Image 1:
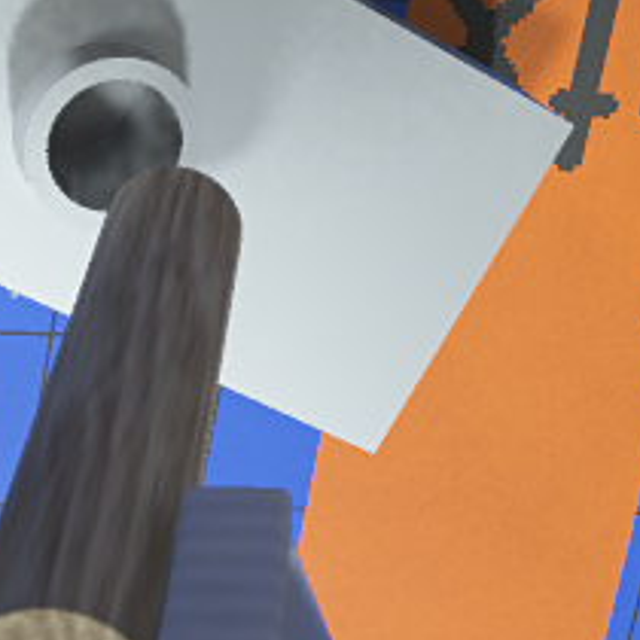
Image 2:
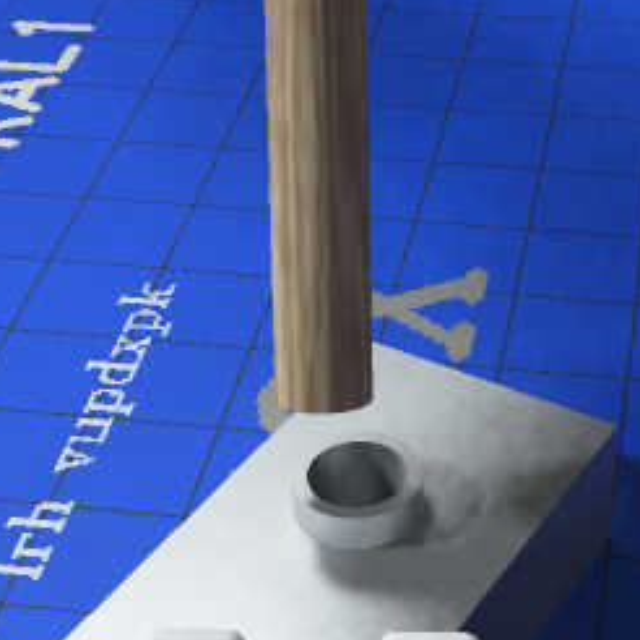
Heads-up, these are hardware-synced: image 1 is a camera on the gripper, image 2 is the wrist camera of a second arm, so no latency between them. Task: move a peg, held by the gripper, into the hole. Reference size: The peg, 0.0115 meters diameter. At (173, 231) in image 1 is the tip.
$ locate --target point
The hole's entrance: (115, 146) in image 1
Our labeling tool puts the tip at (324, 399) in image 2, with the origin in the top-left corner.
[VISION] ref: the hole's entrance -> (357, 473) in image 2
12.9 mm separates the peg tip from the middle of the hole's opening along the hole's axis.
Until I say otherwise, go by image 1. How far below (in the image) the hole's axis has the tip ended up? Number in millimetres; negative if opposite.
3.3
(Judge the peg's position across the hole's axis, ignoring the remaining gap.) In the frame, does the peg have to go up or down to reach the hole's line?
It has to go up in the frame.
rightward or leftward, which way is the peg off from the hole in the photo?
rightward
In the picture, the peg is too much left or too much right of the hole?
Too much right
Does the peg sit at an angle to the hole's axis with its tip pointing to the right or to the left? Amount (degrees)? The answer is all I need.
22 degrees right
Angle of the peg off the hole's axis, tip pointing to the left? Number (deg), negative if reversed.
-22
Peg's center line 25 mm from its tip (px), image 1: (141, 355)
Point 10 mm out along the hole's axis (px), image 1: (145, 184)
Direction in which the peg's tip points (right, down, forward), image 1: [0.06, -0.29, 0.96]
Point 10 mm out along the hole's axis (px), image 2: (353, 409)
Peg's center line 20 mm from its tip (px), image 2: (320, 232)
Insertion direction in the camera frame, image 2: [0.01, 0.82, 0.57]
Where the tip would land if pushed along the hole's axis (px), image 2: (329, 483)
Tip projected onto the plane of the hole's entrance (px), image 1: (132, 179)
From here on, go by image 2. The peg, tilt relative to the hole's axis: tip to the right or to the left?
Left
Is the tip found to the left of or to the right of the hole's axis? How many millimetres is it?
3.4 mm left
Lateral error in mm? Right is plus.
-3.4 mm
